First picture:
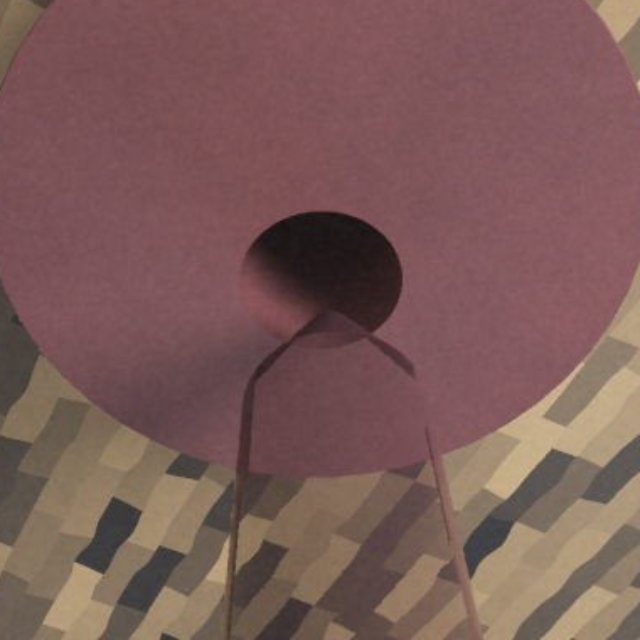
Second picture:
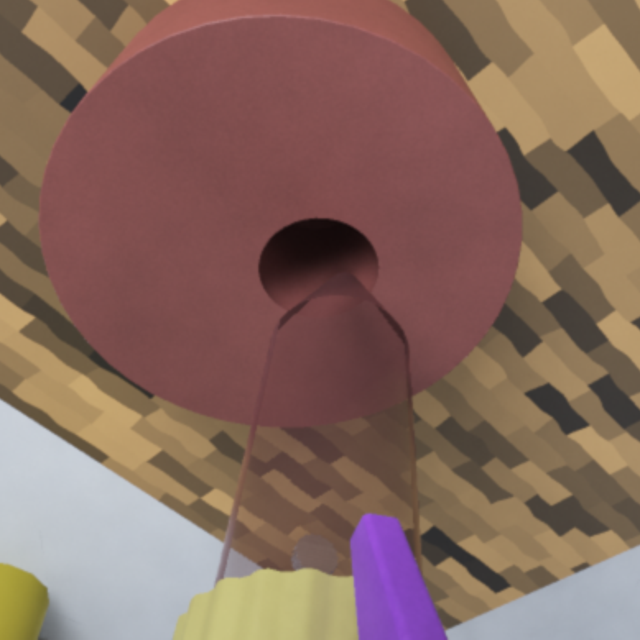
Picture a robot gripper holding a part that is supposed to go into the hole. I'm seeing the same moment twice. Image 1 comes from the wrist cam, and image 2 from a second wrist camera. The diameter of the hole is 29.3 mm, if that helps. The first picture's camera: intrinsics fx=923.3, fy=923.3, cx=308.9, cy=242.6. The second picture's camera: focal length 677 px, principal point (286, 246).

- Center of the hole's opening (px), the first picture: (321, 283)
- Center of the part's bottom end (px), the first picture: (329, 328)
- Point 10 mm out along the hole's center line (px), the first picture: (322, 314)
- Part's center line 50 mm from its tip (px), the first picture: (342, 523)
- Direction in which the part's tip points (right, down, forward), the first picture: [-0.01, -0.41, 0.91]
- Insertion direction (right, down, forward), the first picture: [-0.01, -0.50, 0.87]
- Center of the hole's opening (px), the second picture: (318, 270)
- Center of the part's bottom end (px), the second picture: (344, 285)
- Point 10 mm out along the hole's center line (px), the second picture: (318, 294)
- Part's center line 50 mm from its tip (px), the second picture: (331, 442)
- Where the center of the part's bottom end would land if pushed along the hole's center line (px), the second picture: (343, 272)
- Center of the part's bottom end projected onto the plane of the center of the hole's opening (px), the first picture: (328, 310)
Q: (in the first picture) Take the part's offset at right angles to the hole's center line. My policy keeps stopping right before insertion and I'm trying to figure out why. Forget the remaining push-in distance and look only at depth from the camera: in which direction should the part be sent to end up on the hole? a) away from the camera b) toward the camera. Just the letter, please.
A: b
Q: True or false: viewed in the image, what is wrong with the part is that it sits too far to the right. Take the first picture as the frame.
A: True
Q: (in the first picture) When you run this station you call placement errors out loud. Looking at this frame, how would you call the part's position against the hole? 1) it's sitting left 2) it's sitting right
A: 2
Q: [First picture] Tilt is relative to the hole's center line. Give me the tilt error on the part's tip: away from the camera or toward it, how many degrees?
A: Away from the camera, 5.6°
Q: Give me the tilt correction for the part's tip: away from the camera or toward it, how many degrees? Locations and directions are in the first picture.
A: Toward the camera, 5.6°
